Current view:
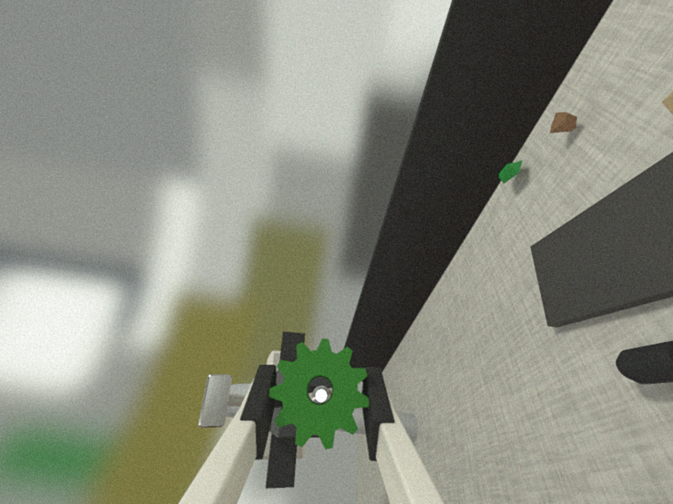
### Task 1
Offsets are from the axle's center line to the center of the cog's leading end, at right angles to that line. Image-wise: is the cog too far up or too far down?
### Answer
Too far up
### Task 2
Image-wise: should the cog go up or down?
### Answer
Down
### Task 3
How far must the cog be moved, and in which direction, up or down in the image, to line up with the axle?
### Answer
1.4 mm down
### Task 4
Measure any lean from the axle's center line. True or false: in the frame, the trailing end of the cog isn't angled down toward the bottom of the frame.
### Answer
False
